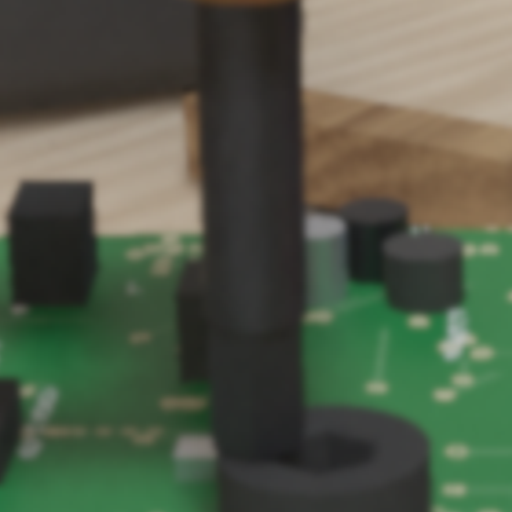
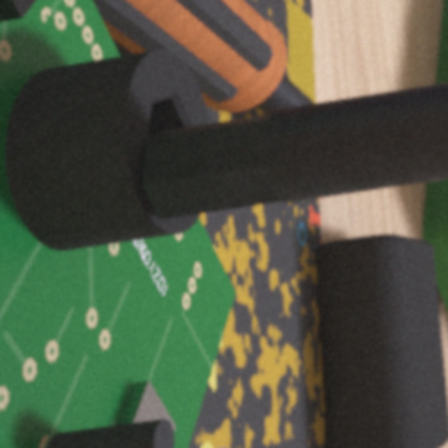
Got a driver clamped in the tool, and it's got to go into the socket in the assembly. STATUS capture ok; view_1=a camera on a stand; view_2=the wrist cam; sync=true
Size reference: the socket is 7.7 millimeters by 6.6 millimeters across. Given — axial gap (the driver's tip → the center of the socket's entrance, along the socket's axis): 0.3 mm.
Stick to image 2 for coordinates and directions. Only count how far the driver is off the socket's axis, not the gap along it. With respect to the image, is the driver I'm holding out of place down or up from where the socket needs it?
down
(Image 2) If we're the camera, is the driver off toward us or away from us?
toward us
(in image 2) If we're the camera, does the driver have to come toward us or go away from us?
away from us
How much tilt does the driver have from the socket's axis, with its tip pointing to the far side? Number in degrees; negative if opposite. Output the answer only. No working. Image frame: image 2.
-2
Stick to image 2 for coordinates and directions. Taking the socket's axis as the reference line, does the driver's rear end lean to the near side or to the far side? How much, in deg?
2 degrees to the far side
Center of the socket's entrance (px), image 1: (323, 448)
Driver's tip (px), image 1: (258, 443)
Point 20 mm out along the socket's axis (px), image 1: (310, 174)
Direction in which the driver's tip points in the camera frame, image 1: [0.04, 0.92, 0.40]
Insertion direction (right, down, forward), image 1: [0.06, 0.93, 0.37]
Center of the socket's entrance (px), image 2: (172, 140)
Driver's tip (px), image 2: (157, 174)
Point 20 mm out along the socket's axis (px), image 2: (411, 101)
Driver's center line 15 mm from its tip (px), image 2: (346, 145)
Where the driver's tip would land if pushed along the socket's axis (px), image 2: (153, 175)
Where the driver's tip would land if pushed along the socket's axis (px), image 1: (259, 447)
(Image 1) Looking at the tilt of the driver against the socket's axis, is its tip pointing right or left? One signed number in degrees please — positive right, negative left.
-1
